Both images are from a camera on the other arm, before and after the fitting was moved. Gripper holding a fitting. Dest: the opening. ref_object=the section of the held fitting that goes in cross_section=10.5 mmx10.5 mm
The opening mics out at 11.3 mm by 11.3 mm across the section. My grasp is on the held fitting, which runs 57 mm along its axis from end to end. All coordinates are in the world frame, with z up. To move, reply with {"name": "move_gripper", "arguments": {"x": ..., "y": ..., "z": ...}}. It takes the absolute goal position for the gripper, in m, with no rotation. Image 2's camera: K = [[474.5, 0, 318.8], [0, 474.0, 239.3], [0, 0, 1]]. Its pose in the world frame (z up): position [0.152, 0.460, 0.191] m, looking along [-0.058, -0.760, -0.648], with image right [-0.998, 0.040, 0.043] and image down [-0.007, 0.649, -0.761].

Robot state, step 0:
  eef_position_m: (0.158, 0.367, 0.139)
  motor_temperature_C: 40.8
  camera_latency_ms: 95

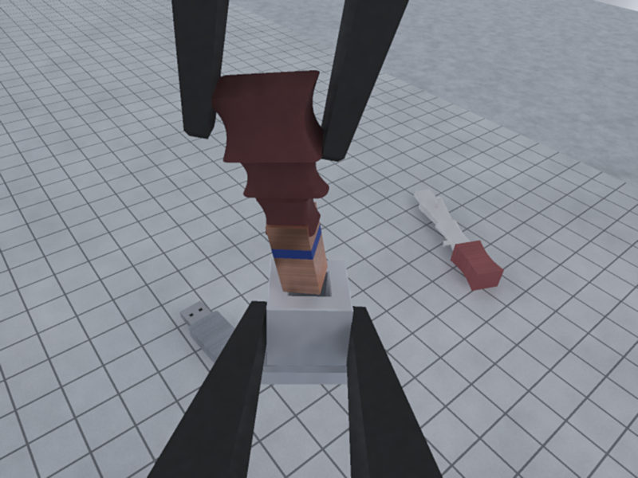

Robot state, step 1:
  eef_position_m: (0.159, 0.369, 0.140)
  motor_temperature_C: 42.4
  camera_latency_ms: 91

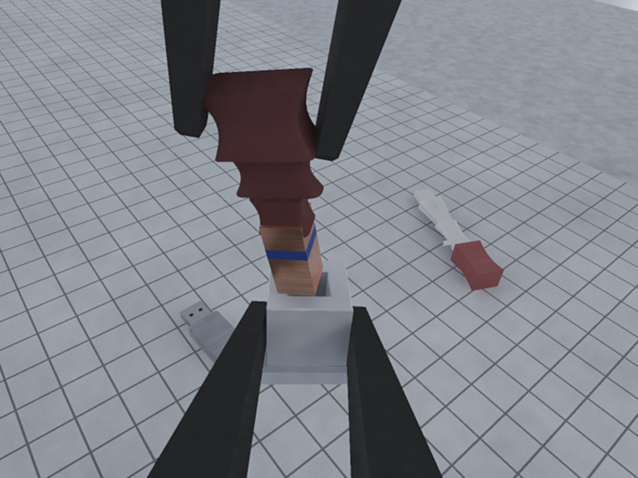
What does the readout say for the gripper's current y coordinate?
0.369 m

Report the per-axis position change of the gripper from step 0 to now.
(0.001, 0.002, 0.001)
